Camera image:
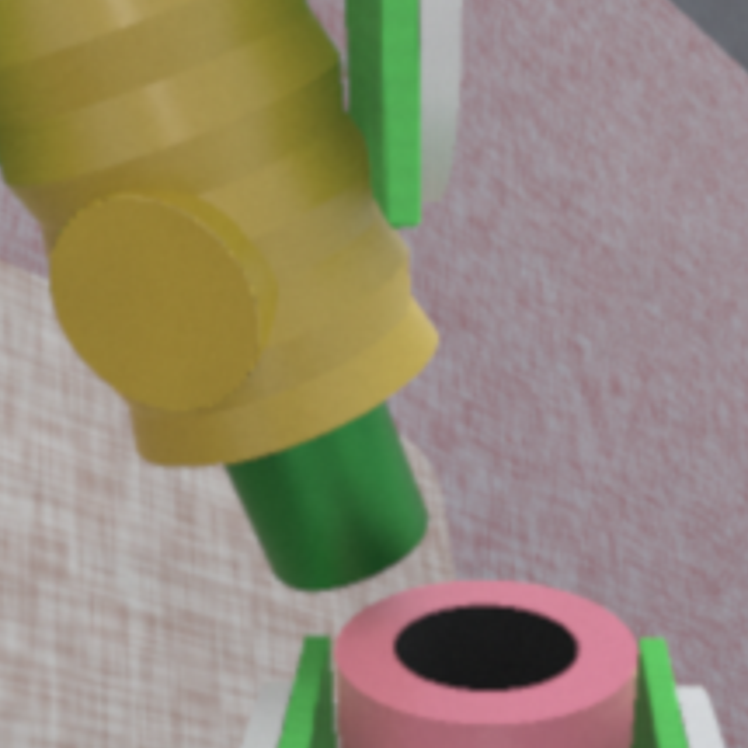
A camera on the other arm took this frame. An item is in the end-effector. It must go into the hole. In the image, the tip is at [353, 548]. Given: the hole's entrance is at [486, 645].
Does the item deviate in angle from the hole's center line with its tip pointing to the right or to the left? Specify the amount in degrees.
right, 18 degrees
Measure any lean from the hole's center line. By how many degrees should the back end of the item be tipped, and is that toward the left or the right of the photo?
18°, toward the right.
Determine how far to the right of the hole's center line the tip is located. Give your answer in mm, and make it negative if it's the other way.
-10.0
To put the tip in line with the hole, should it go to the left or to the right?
right
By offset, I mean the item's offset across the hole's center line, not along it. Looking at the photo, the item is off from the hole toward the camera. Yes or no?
No
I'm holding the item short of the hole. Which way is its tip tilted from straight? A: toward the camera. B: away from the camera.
B
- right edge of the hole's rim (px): [579, 644]
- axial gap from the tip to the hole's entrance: 3.7 mm
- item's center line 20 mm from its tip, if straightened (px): [343, 288]
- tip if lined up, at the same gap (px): [487, 601]
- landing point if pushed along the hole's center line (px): [354, 590]
